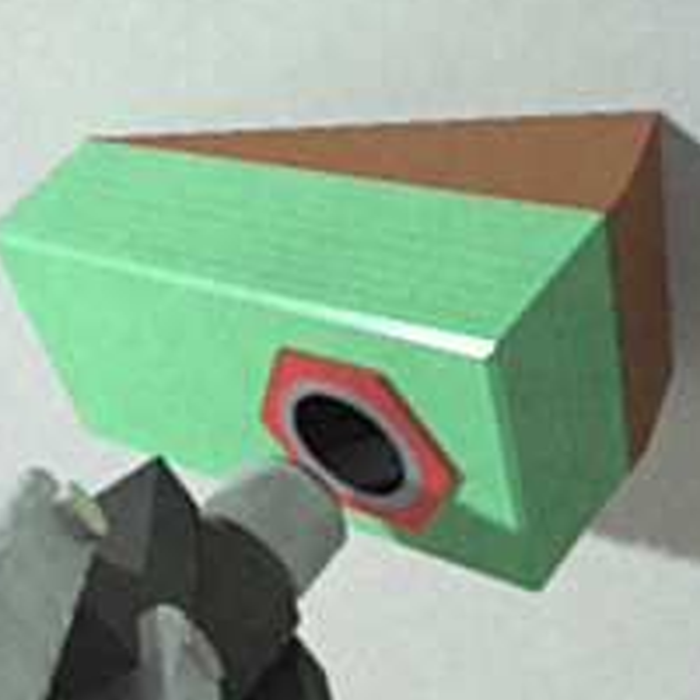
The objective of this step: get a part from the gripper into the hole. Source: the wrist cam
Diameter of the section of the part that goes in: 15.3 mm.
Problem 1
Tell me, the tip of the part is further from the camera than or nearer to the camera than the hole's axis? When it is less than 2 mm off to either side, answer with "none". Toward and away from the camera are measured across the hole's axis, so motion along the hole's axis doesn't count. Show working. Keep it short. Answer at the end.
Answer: Tip at (302, 490), hole at (347, 445)
Gap along the axis ≈ 8.0 mm
Pushed straight in, it lands at (342, 444)
Its miss has a component of 2.4 px further from the camera
Scale that way ≈ 4.45 px/mm
Offset = 2.4 / 4.45 = 0.5 mm
Answer: none
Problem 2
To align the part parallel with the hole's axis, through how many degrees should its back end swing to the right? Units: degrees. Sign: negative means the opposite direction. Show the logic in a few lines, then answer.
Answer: Tip at (302, 490)
10 mm back along its center line: (251, 551)
If it were straight, that would be at (250, 551)
The difference has a component of 0.9 px to the right
At about 8.95 px/mm, that's 0.9 / 8.95 = 0.1 mm
Its back end leans asin(0.1 / 10) = 1° that way, so its tip points to the left
Answer: -1
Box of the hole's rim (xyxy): [292, 392, 406, 496]
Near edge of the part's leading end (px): (317, 473)
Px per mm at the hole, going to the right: 8.6
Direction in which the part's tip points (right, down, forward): [0.61, -0.70, 0.37]
